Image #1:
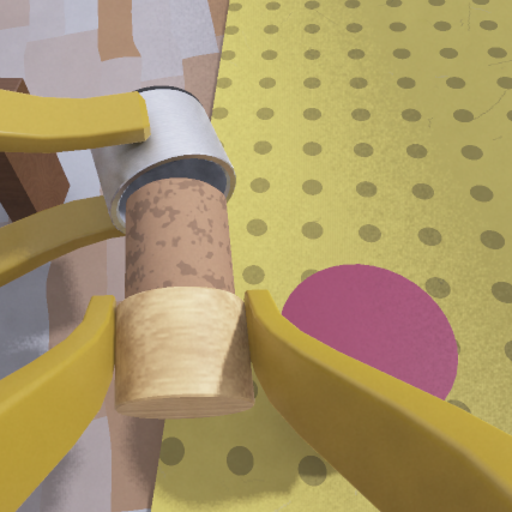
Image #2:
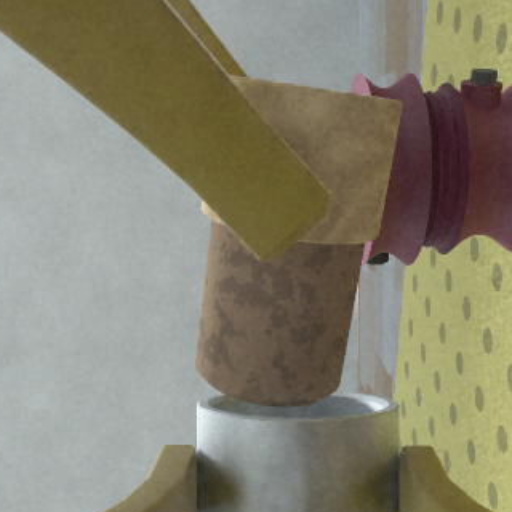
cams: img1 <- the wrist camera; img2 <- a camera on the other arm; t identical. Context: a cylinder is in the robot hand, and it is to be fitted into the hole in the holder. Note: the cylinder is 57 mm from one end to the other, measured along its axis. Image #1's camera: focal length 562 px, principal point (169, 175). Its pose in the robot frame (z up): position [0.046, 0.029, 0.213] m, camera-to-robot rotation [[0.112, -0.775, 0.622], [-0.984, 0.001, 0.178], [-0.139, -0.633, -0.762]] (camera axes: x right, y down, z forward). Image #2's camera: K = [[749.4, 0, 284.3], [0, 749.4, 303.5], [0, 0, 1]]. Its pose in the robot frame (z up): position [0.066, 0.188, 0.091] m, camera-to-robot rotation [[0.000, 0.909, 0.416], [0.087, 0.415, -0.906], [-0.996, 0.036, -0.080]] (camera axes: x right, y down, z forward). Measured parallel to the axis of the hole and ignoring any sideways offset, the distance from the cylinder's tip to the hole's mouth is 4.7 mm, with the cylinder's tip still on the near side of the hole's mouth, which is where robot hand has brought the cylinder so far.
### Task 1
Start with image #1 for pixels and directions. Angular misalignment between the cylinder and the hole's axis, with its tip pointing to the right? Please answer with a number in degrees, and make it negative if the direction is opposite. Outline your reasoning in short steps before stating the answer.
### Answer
Tip at (175, 199)
50 mm back along its center line: (183, 377)
If it were straight, that would be at (238, 359)
The difference has a component of 59.0 px to the left
At about 4.12 px/mm, that's 59.0 / 4.12 = 14.3 mm
Its rear end leans asin(14.3 / 50) = 17° that way, so its tip points to the right
Answer: 17
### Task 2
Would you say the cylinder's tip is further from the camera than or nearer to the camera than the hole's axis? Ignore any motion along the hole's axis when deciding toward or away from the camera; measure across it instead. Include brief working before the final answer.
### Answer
Image #1: tip at (175, 199), hole at (174, 199)
Image #2: tip at (266, 379), hole at (297, 402)
Let g be the gap along the axis, d the offset away from image #1's camera, and s the offset to the right in image #1
s ≈ 0.3 mm
In image #1 it looks 0.2 mm out along the axis: 0.82 g + 0.58 d = 0.2
In image #2 it looks -6.3 mm across the axis (right is positive): 0.98 d - 0.19 s = -6.3
Solving: g = 4.7 mm, d = -6.4 mm
Answer: Nearer
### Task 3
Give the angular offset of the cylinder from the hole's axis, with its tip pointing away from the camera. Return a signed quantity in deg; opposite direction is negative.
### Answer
-5
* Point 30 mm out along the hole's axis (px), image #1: (207, 283)
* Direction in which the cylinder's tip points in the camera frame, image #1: [-0.03, -0.86, 0.52]
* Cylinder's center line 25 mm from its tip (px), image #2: (284, 259)
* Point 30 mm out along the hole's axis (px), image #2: (298, 253)
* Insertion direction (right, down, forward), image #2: [0.00, 1.00, 0.02]
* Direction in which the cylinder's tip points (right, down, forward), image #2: [-0.14, 0.95, 0.29]
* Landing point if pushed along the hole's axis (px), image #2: (266, 402)
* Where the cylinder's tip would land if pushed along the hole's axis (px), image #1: (171, 188)
